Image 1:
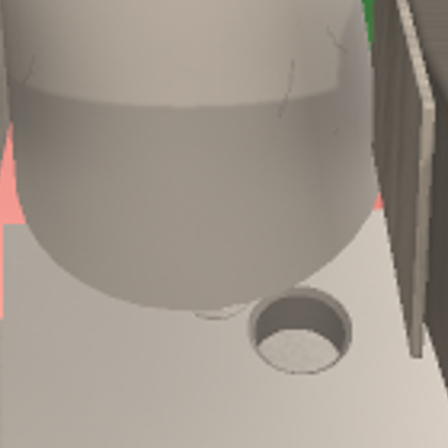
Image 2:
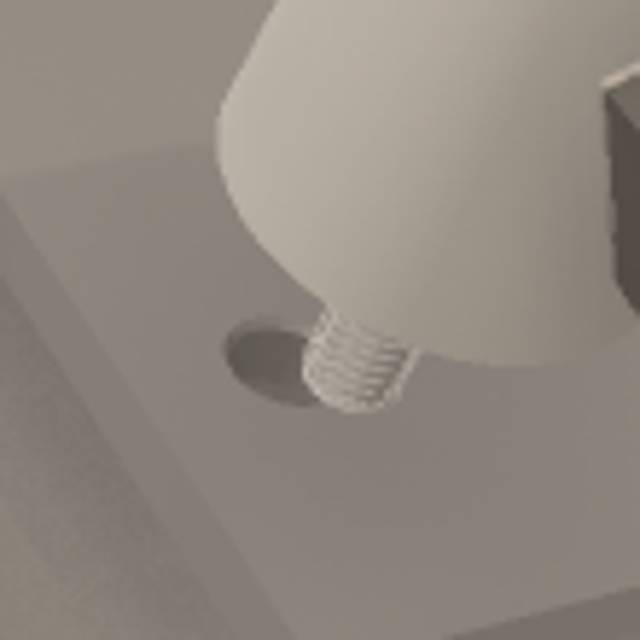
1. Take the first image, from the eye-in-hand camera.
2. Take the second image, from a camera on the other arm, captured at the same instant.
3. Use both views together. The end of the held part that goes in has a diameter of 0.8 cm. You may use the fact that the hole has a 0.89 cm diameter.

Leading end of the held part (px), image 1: (216, 287)
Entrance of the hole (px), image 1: (300, 329)
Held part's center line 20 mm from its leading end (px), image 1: (199, 157)
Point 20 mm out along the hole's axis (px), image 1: (309, 203)
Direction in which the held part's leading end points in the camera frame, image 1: [0.08, 0.71, 0.70]
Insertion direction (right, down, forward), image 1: [-0.01, 0.72, 0.70]
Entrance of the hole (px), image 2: (286, 361)
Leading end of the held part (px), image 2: (349, 378)
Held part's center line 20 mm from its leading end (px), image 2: (440, 192)
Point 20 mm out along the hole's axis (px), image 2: (357, 166)
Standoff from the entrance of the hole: 6.1 mm
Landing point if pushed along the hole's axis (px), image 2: (327, 435)
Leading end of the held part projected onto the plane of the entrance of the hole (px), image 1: (215, 323)
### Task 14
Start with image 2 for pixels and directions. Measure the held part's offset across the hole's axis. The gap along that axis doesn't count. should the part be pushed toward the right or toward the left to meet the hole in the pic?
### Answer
toward the left
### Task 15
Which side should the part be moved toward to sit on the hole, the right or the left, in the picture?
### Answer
left
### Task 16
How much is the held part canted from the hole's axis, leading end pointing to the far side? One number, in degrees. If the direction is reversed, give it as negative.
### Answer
+4
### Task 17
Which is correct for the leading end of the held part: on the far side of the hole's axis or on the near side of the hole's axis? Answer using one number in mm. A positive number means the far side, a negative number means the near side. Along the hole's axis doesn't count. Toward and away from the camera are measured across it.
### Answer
-6.7
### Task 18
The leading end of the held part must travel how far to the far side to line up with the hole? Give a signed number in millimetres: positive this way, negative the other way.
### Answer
+6.7
